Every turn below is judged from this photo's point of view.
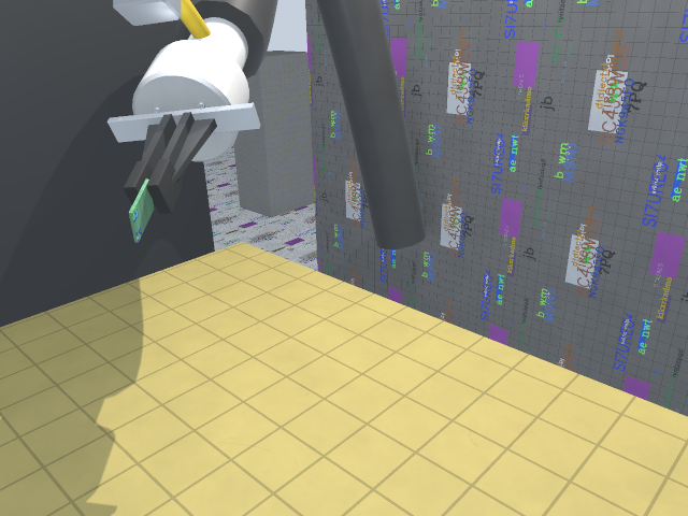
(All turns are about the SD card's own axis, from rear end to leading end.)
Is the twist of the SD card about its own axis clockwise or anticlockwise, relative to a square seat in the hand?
Clockwise

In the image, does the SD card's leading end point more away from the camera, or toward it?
Toward

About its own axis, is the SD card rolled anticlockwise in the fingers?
No
